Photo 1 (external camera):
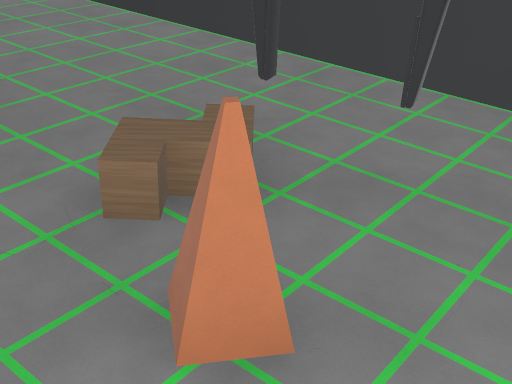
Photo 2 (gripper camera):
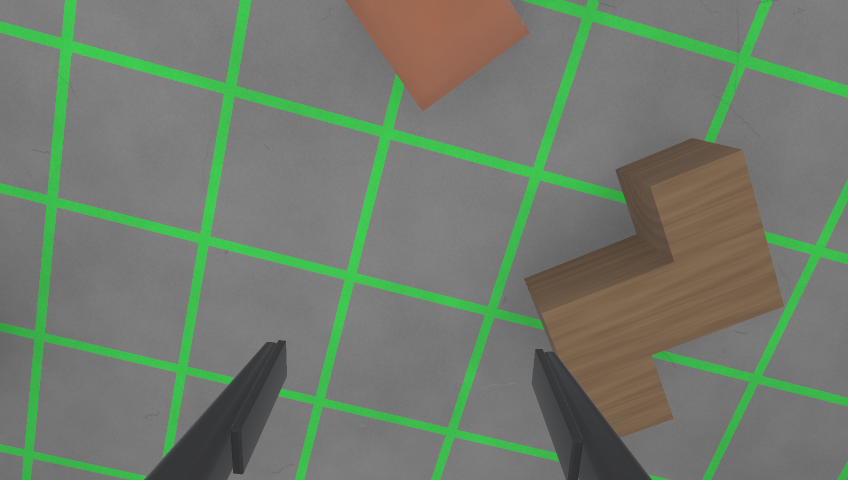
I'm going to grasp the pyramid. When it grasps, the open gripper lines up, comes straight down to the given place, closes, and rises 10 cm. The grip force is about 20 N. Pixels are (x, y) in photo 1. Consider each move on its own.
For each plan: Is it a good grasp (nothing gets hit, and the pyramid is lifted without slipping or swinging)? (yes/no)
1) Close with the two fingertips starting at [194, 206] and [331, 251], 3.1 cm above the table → no
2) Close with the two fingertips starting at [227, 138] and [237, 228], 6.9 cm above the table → yes
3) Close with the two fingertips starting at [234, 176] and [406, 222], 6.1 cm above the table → no
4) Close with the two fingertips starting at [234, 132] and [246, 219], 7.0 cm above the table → yes
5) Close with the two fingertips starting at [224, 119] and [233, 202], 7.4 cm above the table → yes
